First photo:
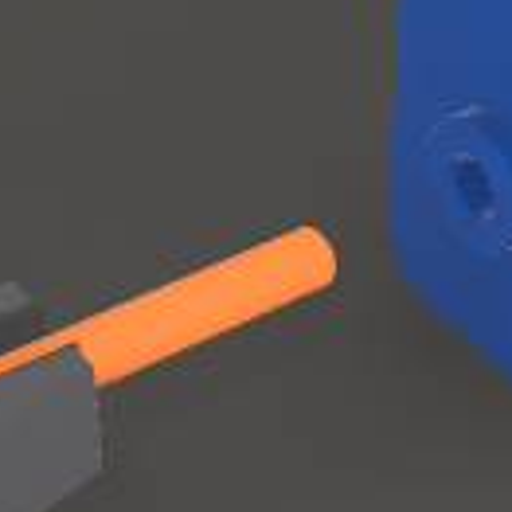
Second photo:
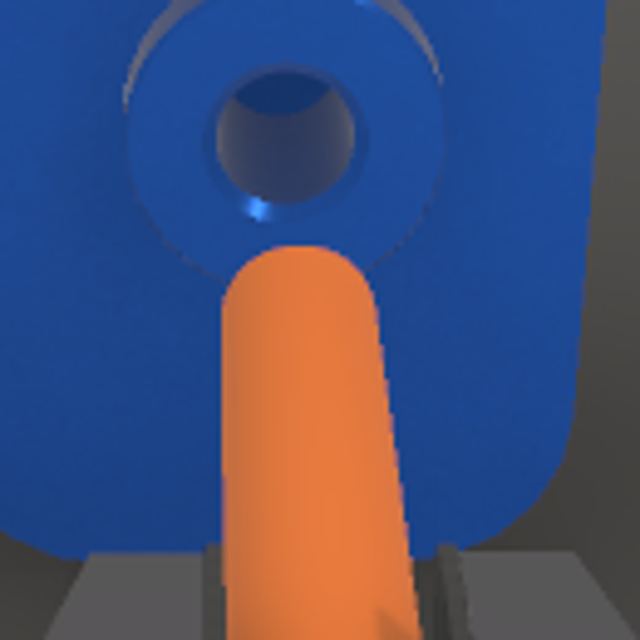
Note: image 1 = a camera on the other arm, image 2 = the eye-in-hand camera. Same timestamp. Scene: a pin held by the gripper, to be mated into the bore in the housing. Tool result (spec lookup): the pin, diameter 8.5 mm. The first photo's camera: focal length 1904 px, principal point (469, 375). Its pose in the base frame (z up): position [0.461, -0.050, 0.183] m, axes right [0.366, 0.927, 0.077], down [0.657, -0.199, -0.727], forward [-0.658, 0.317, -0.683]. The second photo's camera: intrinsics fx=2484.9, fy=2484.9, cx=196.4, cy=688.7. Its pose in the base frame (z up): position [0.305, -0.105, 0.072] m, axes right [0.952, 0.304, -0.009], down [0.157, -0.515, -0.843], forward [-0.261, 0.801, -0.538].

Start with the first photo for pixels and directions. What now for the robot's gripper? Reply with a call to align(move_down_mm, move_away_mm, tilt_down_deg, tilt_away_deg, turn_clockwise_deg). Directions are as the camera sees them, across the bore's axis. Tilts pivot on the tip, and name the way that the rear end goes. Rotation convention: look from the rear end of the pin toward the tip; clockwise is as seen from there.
align(0.0, 0.0, 0, 0, 0)
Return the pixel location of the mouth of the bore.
(469, 188)
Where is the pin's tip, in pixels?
(322, 252)
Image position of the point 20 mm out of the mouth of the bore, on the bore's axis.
(357, 237)
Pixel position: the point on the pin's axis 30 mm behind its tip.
(133, 335)
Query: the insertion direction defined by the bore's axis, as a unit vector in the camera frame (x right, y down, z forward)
[0.77, -0.39, 0.50]
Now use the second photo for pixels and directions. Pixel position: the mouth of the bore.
(285, 143)
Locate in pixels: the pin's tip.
(297, 309)
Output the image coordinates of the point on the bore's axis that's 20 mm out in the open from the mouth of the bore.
(294, 266)
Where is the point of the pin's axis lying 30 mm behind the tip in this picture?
(317, 580)
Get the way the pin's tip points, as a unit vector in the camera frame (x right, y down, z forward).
[0.00, -0.54, 0.84]
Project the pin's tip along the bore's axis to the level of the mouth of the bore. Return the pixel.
(285, 143)
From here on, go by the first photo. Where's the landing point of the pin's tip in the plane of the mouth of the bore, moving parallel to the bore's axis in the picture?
(469, 188)
